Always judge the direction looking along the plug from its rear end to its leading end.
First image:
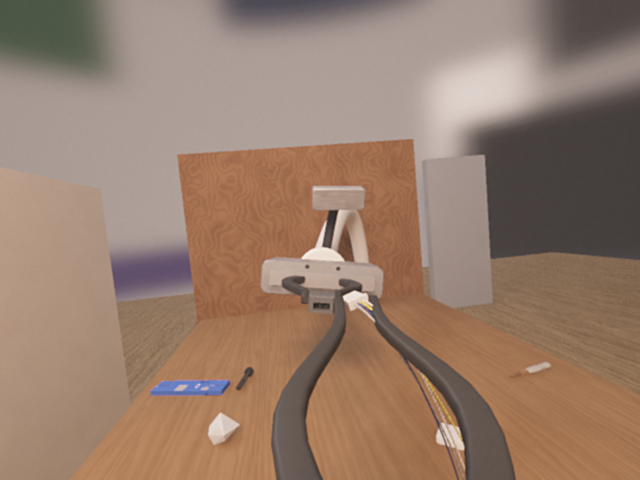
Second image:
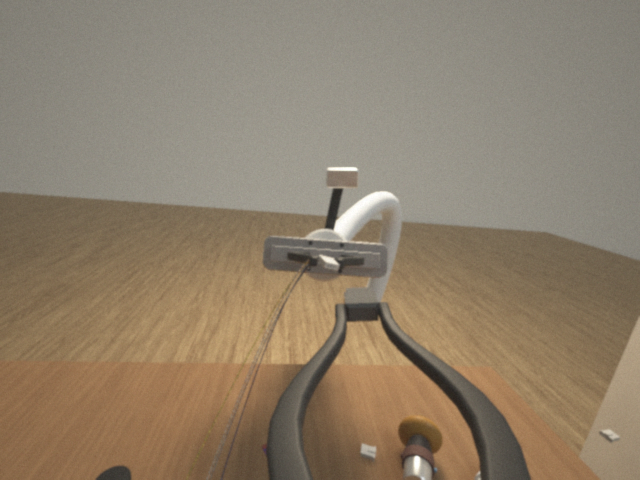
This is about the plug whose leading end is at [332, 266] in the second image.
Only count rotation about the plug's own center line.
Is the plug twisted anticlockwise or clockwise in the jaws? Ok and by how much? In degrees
Anticlockwise, 16°
